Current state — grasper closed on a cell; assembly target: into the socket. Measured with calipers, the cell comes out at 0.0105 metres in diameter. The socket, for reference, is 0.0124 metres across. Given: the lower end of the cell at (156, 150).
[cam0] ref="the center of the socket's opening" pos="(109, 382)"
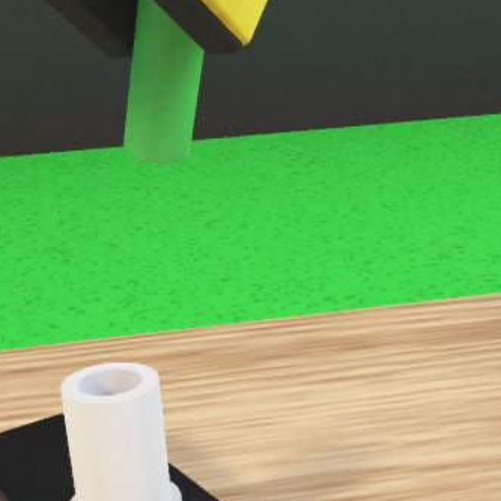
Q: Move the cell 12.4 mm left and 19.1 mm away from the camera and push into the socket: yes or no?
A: No. Tilt the cell's top 11 deg left and 13 deg away from the camera, pivoting on its bottom. Then make that move, and push it straight in.
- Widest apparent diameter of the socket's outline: 65 px
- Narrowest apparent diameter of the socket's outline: 26 px
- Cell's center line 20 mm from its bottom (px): (171, 26)
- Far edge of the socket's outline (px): (109, 369)
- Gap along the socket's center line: 47.7 mm
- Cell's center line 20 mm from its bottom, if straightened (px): (143, 18)
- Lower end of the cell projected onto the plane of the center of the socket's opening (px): (182, 418)
